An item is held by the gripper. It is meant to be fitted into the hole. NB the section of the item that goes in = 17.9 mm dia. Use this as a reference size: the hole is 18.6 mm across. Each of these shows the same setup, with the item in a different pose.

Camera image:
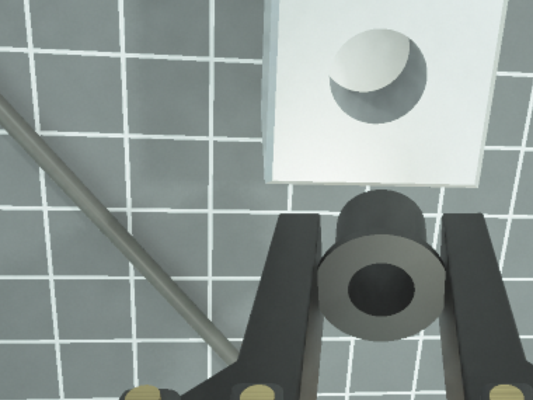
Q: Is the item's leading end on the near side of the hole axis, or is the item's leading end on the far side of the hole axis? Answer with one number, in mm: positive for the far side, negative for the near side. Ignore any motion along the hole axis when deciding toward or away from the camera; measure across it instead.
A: +29

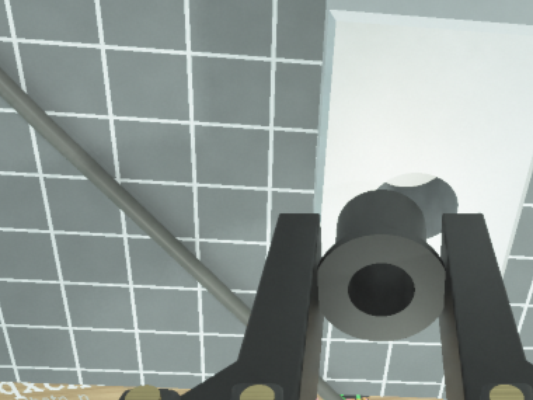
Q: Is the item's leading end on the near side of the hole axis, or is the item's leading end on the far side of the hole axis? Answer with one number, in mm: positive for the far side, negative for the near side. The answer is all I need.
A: -1

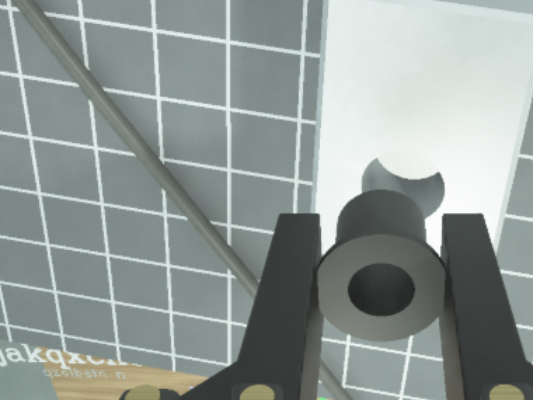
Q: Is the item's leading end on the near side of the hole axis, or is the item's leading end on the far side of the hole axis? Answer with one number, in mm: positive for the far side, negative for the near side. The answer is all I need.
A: -1

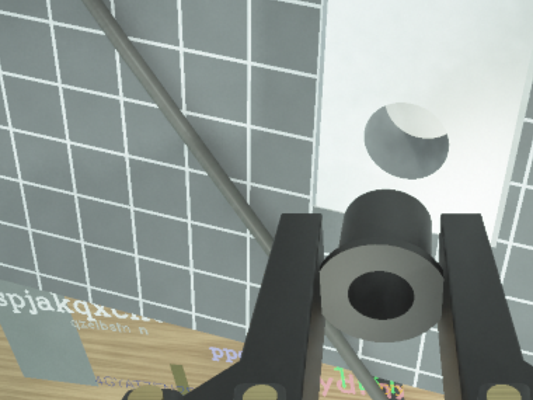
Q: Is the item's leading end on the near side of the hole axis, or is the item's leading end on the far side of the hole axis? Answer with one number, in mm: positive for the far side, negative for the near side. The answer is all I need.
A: +8

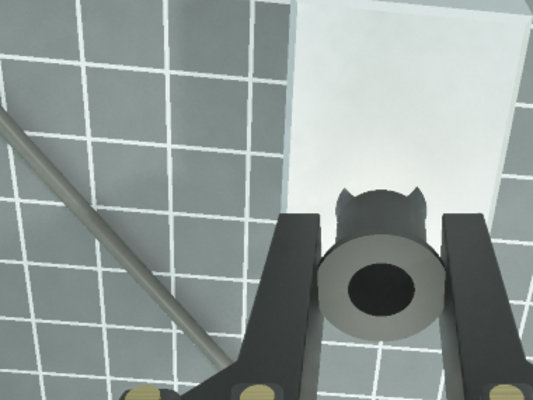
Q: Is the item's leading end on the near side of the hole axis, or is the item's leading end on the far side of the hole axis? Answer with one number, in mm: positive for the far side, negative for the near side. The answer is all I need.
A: +2
